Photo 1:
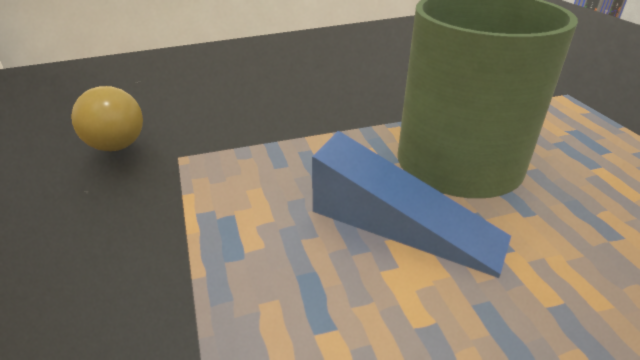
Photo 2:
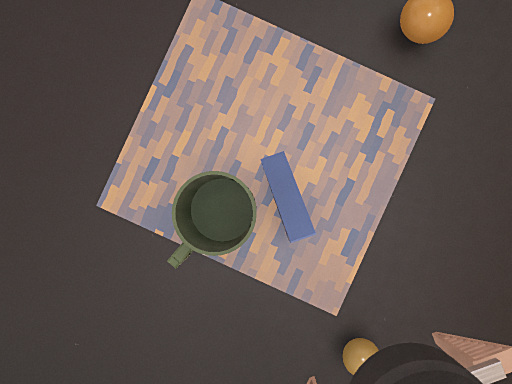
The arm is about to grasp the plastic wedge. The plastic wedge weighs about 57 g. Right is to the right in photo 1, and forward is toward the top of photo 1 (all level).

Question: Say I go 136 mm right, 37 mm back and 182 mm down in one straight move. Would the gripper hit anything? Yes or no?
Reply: Yes
